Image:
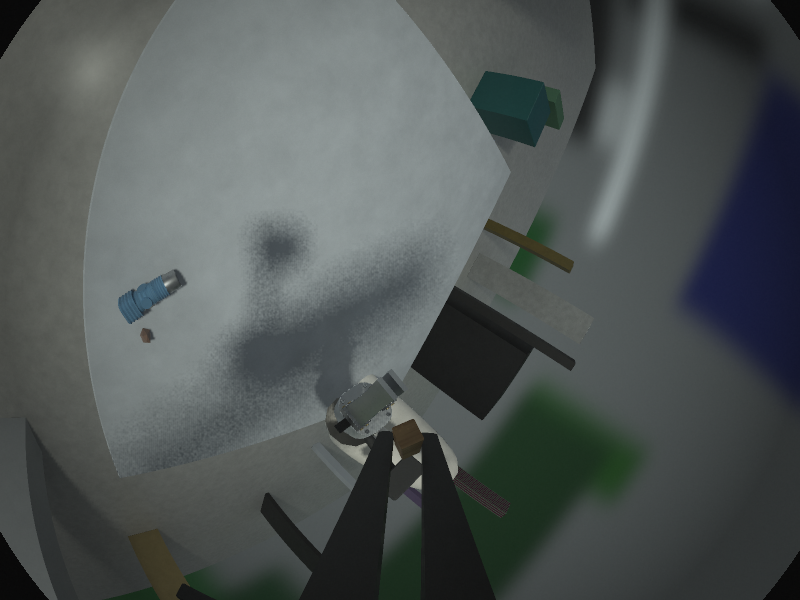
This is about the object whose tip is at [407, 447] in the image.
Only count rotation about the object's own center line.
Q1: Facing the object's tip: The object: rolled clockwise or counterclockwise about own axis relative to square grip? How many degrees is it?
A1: clockwise, 27°

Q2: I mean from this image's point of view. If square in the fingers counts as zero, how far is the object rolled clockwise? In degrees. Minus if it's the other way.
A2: -27

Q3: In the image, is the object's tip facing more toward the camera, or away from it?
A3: away

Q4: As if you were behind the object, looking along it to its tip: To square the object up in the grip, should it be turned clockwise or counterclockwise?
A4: clockwise

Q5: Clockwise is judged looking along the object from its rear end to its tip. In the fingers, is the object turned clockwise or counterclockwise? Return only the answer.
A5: counterclockwise
